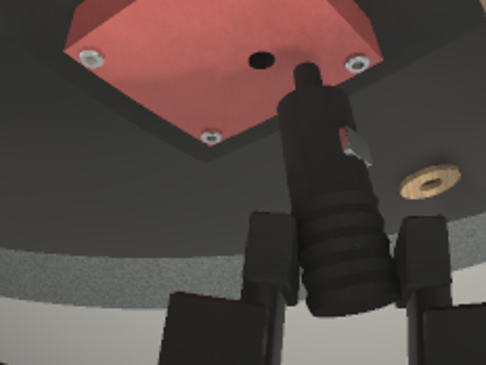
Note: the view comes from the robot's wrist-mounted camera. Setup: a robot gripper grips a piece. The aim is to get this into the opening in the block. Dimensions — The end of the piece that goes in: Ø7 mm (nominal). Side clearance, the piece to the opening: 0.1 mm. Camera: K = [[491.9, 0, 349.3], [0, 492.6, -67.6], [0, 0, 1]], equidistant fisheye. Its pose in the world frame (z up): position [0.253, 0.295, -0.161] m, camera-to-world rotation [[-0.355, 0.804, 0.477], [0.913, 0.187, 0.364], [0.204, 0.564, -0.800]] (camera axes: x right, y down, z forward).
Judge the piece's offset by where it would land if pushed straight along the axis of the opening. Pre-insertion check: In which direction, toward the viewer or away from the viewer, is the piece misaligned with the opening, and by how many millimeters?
Away from the viewer, 1.8 mm

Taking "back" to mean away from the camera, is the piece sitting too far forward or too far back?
too far back

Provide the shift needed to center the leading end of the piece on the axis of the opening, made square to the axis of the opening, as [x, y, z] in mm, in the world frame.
[2.2, -10.9, 0.0]
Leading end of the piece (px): (306, 70)

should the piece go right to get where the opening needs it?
no

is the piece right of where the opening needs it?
yes
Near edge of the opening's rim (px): (259, 51)
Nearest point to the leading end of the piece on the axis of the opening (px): (262, 71)

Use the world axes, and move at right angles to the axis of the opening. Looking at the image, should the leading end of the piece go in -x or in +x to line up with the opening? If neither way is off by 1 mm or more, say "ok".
+x
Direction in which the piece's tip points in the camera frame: [-0.21, -0.57, 0.80]

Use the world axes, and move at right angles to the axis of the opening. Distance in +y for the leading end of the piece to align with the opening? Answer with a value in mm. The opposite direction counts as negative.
-10.9
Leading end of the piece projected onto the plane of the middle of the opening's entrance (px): (304, 59)
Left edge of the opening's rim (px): (247, 62)
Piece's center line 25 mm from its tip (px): (322, 154)
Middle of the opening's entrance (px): (261, 60)
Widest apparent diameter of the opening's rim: 28 px
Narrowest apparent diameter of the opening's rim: 18 px
